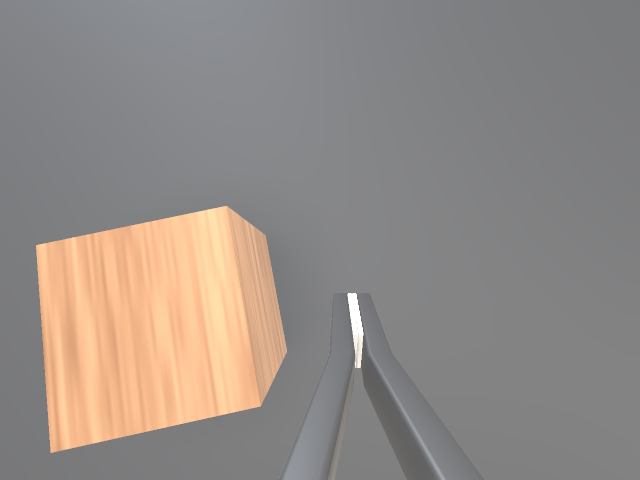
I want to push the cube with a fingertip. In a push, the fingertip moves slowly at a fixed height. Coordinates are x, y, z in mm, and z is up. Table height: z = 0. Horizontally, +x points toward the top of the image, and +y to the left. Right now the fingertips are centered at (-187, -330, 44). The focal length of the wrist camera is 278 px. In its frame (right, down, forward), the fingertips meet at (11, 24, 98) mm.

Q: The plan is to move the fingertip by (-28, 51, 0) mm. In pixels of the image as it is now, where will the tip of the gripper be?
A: (202, 395)

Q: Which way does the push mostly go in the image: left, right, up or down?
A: left

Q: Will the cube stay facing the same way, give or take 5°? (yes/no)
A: no

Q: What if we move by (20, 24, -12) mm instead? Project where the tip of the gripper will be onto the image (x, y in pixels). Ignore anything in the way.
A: (287, 254)
